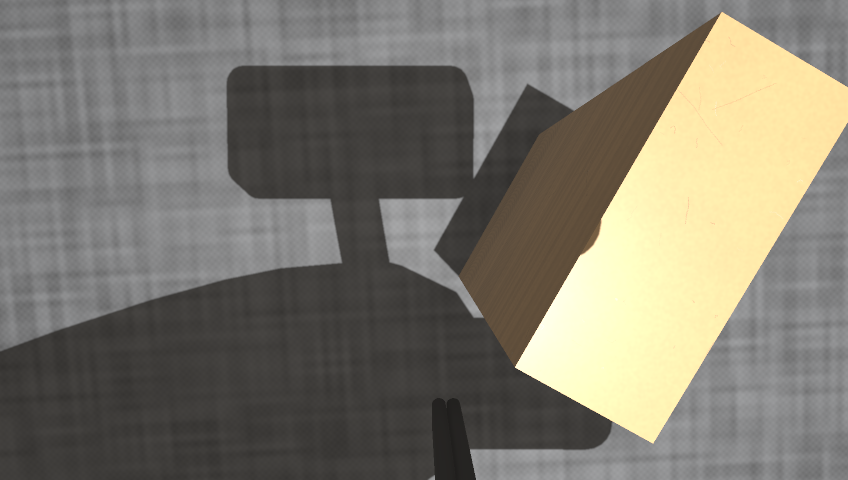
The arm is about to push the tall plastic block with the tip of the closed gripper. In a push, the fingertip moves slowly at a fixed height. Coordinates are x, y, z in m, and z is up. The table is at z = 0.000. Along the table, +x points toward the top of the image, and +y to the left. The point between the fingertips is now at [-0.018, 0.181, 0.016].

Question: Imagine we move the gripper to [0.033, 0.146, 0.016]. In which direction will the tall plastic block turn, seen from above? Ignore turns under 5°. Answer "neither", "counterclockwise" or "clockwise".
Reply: counterclockwise

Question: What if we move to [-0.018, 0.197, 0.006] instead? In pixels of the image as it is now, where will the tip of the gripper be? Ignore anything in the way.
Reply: [404, 400]
